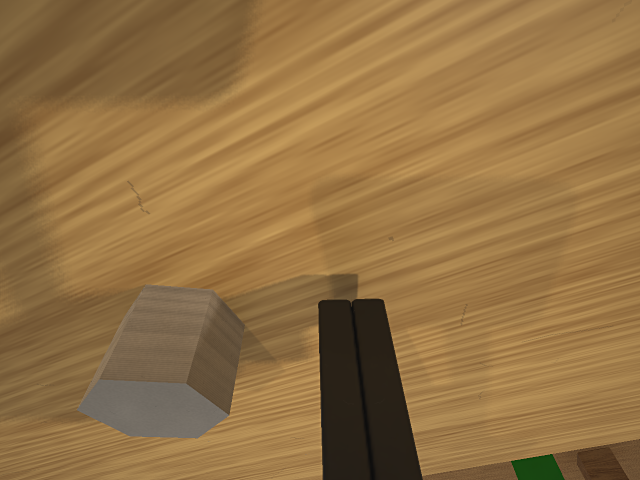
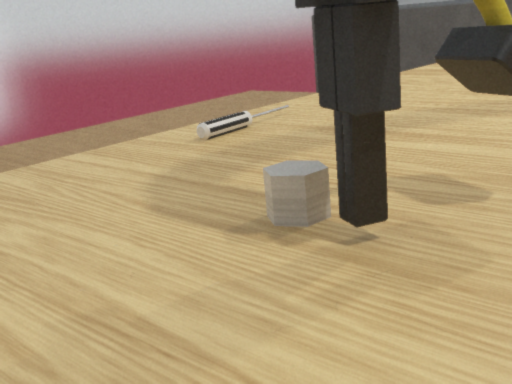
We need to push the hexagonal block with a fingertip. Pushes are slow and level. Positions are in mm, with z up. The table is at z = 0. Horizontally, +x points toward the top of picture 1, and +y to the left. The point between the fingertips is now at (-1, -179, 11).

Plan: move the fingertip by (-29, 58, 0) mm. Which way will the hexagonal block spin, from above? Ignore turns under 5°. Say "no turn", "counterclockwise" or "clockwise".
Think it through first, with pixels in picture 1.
The push goes from (349, 317) to (187, 370).
In picture 1, it goes mostly left.
The center of mass is at (172, 361). Projected to the push's height, it's at (176, 348).
The push's line passes below the center of mass.
Pushing left, below the center of mass, turns it clockwise.
Answer: clockwise

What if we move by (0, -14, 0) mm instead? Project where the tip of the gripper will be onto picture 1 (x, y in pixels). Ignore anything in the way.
(393, 317)

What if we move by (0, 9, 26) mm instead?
(324, 401)
